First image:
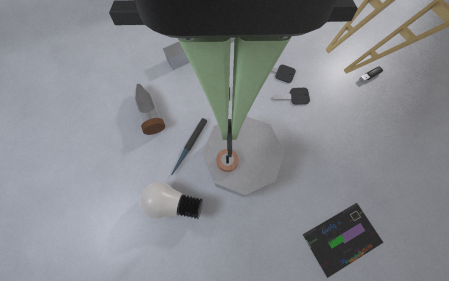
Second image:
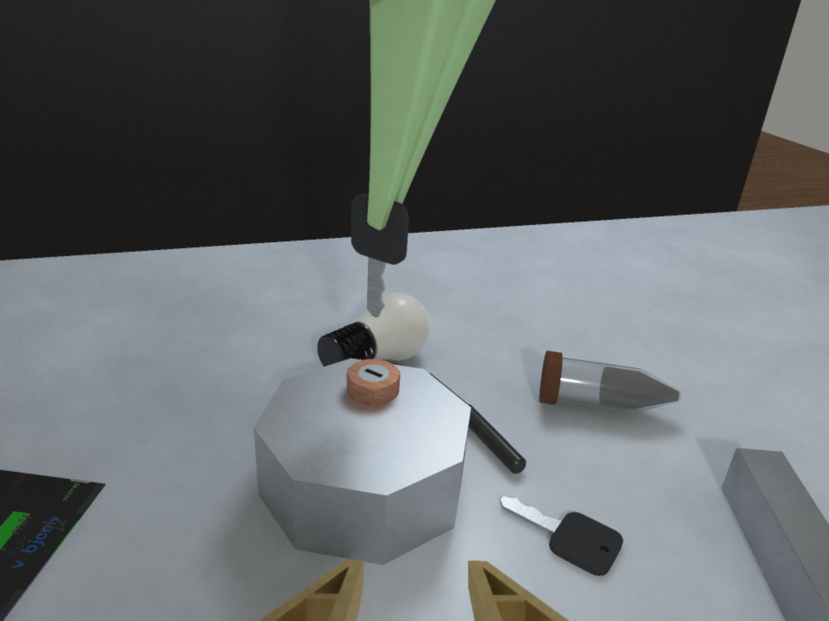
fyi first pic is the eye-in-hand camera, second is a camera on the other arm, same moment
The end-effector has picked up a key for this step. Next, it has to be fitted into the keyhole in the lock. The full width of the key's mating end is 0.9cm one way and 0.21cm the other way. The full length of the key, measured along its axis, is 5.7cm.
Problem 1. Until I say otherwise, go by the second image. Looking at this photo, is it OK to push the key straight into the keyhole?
Yes. It's lined up and straight, so slide it straight in.
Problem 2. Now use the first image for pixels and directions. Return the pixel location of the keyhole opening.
(227, 159)
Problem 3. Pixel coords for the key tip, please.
(228, 152)
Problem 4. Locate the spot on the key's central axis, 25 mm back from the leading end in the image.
(228, 145)
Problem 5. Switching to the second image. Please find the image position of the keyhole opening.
(373, 373)
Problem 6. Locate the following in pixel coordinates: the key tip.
(375, 316)
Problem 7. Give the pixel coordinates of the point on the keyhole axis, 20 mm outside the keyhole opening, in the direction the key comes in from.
(374, 338)
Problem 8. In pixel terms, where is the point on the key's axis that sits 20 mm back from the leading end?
(377, 277)
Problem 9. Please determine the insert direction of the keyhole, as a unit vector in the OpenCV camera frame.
[-0.06, 0.88, 0.48]
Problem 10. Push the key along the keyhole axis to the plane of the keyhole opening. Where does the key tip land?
(373, 373)
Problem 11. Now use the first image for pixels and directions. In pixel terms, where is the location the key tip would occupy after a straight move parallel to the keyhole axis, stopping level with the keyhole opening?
(227, 159)
